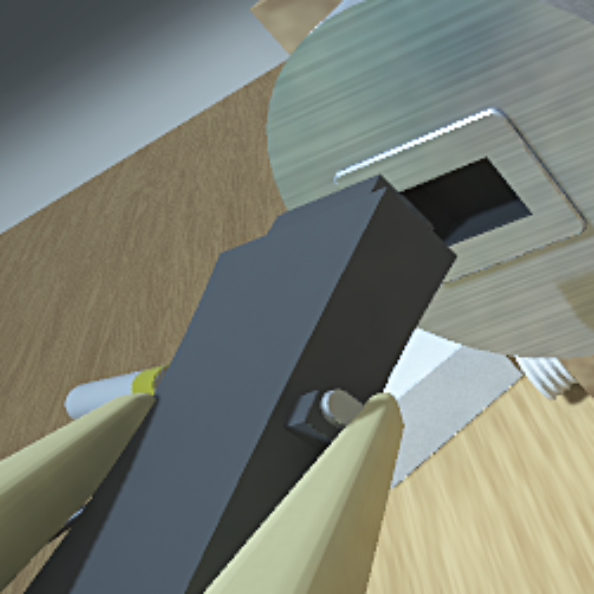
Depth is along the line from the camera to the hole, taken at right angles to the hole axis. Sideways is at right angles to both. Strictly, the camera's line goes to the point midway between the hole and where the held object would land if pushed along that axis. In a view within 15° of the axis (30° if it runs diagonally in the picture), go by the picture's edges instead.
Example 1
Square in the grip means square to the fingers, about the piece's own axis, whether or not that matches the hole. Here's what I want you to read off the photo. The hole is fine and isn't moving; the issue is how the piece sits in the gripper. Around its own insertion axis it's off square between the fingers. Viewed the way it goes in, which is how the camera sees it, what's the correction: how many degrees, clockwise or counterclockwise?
22 degrees clockwise
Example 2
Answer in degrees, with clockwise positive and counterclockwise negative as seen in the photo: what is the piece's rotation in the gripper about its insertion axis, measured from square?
-22°
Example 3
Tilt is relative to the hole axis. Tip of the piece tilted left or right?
Left
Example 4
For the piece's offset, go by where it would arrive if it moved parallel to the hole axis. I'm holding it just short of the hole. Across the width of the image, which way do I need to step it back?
To the right.
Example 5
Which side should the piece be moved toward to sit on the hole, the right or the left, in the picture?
right
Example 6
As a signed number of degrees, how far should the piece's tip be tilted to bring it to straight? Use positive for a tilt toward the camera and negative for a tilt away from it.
-3°
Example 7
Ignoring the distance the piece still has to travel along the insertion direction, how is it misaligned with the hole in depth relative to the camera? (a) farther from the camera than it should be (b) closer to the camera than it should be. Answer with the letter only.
b
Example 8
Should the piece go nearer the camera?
No
